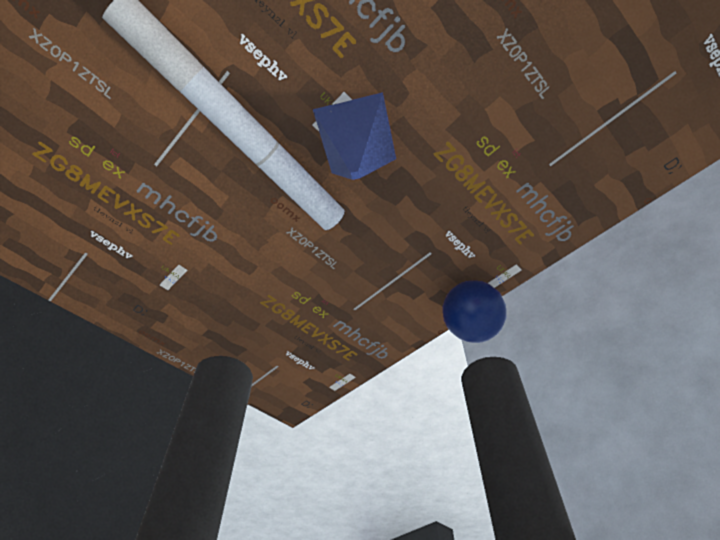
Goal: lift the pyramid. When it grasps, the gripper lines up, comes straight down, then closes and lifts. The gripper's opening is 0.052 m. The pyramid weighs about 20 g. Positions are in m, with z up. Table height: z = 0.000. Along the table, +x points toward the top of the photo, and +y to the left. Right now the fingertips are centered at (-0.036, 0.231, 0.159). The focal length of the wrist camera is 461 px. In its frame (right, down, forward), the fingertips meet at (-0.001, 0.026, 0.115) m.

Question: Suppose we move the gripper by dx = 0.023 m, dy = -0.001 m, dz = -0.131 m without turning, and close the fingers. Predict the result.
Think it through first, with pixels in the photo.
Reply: Open fingertips: (300, 104) and (418, 105)
Their height above the table: 0.028 m
Way in: clear.
Between the pads: nothing. They close 0.008 m to the side of it.
Answer: The fingers miss it, and close on air.

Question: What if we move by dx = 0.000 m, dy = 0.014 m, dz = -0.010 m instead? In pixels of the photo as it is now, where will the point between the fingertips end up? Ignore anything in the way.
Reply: (304, 342)

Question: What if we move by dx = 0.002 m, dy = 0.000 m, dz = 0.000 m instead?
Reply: (357, 367)

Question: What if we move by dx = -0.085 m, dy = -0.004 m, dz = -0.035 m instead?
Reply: (368, 436)

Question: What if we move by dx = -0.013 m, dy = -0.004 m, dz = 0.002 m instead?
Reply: (373, 410)

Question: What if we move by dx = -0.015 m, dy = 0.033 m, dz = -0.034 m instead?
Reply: (258, 321)

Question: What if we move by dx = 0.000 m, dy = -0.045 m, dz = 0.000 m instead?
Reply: (536, 373)

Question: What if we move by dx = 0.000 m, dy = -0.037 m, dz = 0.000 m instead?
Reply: (505, 373)
